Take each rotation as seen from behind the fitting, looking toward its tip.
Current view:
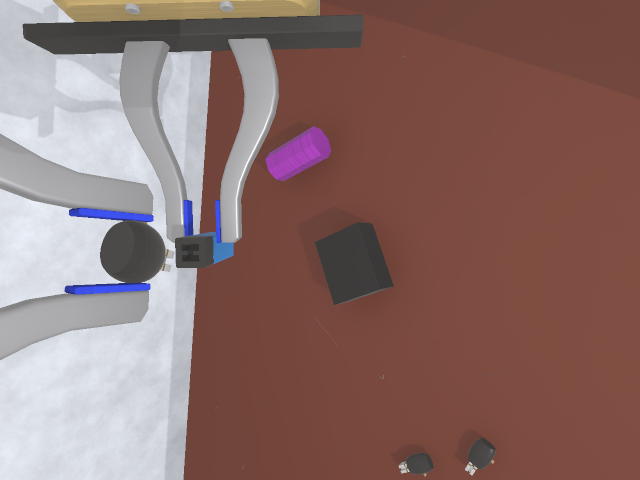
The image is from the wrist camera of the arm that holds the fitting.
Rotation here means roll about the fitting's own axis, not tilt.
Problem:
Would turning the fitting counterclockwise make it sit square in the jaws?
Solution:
yes
